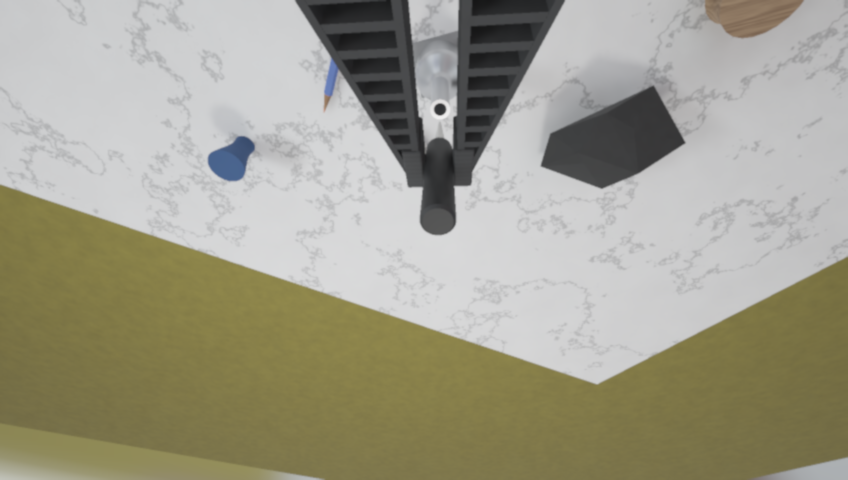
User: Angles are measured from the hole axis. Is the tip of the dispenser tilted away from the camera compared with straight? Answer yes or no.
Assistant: yes
